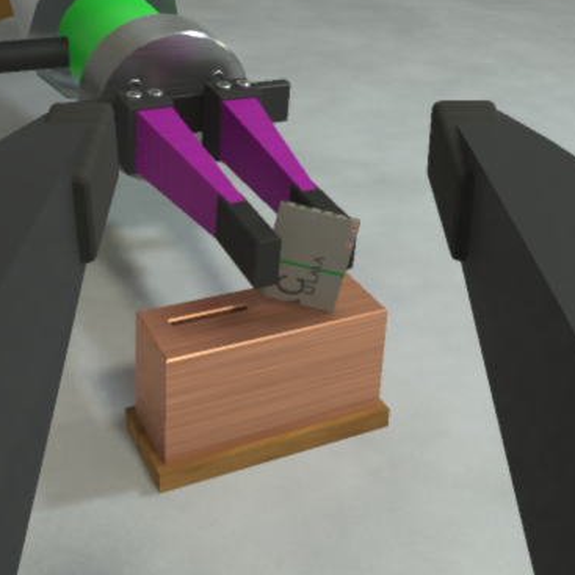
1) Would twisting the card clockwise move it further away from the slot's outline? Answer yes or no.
Yes
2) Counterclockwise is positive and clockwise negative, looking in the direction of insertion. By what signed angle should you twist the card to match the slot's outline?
+28.8°
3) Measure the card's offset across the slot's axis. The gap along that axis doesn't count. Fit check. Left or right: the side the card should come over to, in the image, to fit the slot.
Left
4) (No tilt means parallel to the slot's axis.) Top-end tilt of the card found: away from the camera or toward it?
The top end is tilted 2.6° toward the camera.
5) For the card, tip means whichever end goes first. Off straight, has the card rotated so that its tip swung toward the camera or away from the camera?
Away from the camera
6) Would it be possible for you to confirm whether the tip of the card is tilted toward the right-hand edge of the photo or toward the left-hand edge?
It is tilted toward the left-hand edge.
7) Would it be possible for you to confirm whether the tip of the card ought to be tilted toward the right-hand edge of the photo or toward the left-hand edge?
It ought to be tilted toward the right-hand edge.
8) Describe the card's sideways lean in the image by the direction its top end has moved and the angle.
Right, 10.8°
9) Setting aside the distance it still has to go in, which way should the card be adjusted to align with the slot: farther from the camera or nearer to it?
Nearer
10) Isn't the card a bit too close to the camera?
No
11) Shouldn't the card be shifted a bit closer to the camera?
Yes
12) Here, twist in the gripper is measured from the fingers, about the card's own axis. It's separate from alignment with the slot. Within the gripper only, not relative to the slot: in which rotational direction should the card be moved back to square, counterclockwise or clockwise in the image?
Counterclockwise
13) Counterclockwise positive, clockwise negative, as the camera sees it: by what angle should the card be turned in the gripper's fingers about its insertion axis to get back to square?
29.3°
